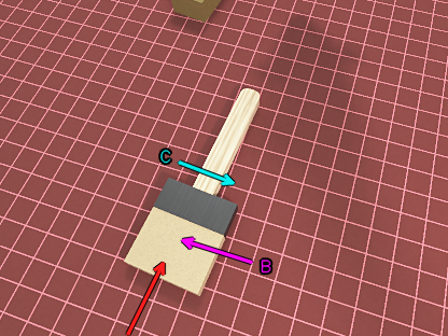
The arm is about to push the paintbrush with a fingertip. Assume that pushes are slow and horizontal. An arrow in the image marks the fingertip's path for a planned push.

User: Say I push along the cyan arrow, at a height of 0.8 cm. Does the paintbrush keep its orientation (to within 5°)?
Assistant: No
